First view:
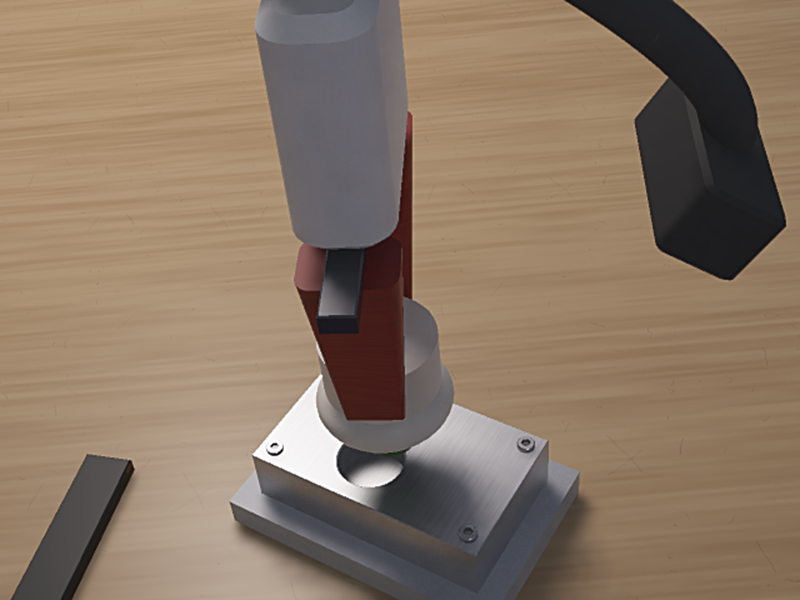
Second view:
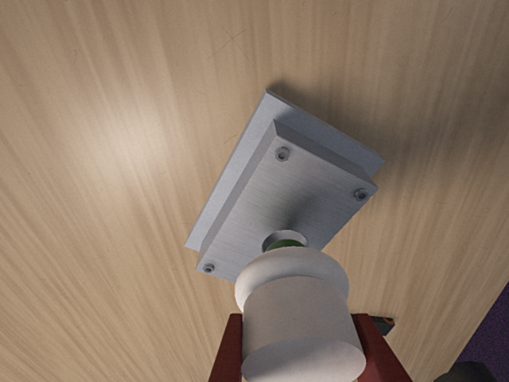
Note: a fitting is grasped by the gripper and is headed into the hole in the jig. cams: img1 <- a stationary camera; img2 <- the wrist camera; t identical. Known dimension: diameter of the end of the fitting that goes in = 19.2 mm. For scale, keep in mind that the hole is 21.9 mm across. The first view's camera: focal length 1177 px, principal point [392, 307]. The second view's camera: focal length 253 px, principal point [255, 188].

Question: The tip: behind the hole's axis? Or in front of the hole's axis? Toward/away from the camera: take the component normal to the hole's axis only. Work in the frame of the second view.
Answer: in front
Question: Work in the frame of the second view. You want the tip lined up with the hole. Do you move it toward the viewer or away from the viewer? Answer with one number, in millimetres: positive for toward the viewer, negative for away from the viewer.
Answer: -7.1
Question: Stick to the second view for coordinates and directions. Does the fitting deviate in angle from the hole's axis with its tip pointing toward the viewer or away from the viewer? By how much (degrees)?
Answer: 0 degrees
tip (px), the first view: [389, 433]
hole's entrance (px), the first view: [370, 458]
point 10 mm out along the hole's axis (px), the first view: [368, 438]
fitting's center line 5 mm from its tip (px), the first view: [388, 423]
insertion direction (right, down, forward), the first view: [0.08, 0.72, 0.69]
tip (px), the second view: [285, 254]
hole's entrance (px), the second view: [285, 248]
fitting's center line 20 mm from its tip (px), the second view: [291, 295]
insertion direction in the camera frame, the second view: [-0.01, -0.53, 0.85]
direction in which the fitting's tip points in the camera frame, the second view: [-0.01, -0.54, 0.84]
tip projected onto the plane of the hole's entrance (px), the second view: [283, 237]
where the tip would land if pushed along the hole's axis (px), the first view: [392, 455]
